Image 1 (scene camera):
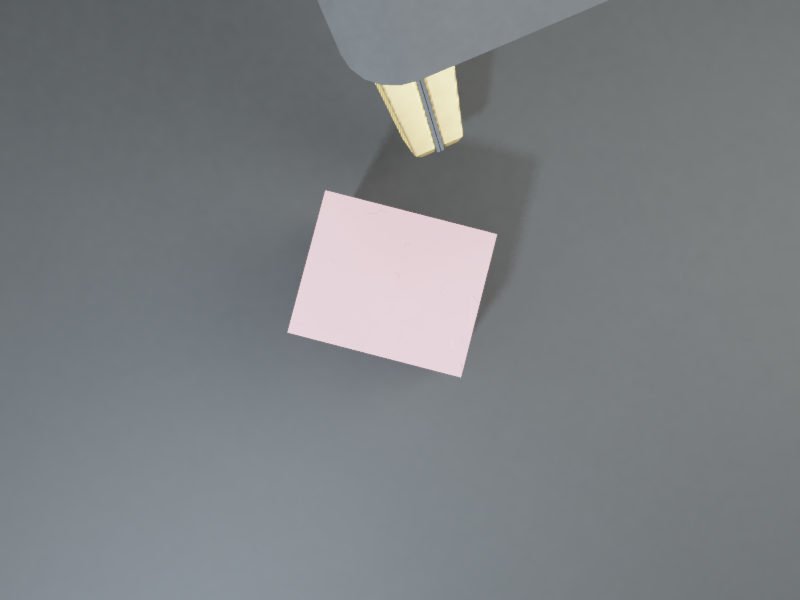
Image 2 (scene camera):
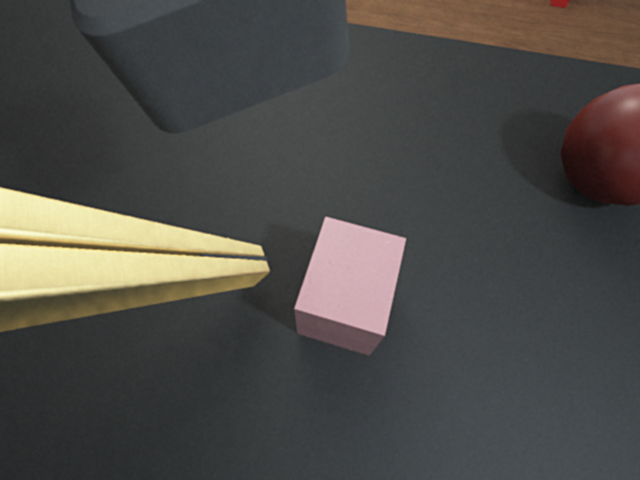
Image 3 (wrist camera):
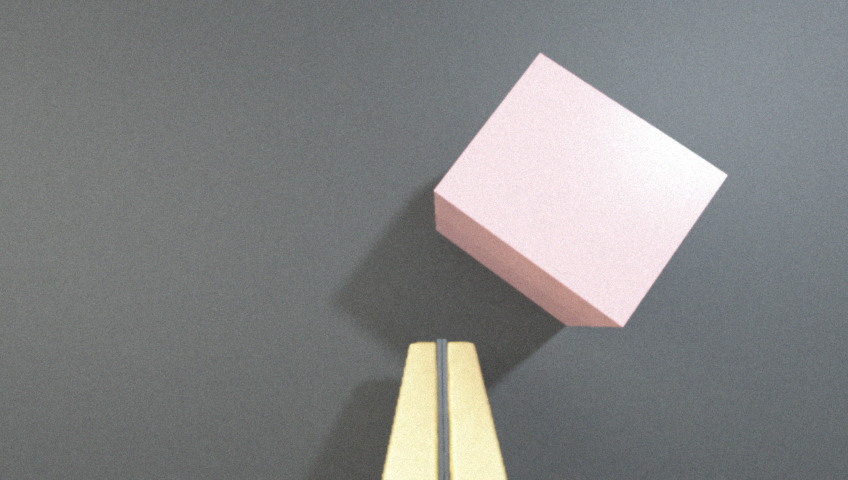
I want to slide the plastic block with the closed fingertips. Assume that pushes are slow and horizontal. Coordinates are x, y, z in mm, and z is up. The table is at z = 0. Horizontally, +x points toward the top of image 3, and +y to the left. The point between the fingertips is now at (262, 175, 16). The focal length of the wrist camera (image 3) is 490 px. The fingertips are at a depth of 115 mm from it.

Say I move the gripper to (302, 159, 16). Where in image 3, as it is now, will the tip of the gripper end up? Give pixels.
(505, 194)

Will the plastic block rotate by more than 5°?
Yes

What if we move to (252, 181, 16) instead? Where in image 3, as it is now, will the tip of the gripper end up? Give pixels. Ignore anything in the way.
(413, 403)
